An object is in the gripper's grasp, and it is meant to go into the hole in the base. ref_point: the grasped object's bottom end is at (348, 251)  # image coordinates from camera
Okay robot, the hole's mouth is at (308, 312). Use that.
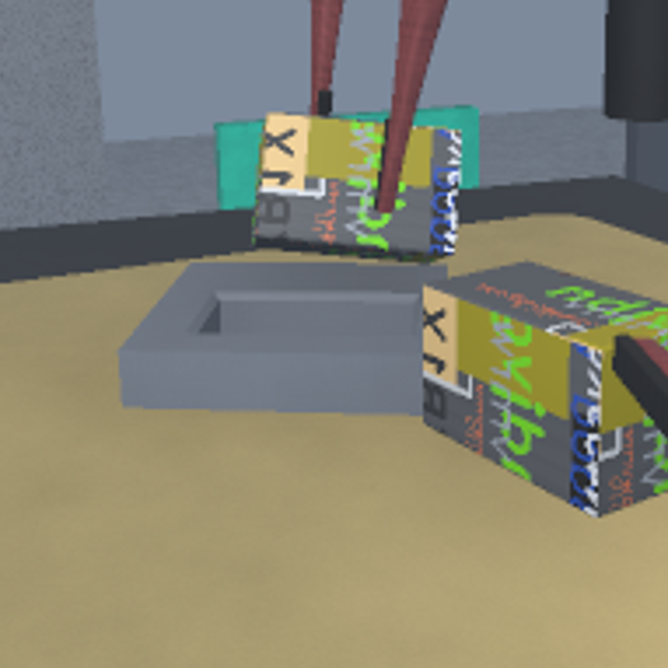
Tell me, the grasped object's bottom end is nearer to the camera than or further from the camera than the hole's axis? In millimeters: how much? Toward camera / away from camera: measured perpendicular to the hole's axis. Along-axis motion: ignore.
Hard to tell from this view: somewhere between 18 mm further and 31 mm further. A closer look or another angle would help.
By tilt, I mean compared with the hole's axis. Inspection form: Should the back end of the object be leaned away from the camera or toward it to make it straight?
The back end should be leaned 21° toward the camera.
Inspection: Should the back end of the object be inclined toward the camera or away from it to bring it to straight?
The back end should be inclined 21° toward the camera.
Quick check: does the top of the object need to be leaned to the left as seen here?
Yes.
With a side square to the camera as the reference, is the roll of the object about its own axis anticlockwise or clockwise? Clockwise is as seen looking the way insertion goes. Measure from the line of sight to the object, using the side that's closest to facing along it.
anticlockwise
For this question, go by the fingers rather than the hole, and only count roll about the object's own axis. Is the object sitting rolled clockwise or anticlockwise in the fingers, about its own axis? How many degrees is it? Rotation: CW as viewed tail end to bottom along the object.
clockwise, 22 deg
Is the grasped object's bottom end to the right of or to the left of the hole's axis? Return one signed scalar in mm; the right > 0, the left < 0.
11
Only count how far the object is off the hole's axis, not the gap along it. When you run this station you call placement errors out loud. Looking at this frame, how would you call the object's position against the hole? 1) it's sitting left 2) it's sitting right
2
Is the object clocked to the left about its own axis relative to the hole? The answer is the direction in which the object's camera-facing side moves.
no
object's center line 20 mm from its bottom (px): (353, 182)
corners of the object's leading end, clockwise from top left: (259, 237), (451, 255), (428, 264), (253, 248)
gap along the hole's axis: 10 mm
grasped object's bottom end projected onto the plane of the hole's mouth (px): (349, 286)
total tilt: 22 deg
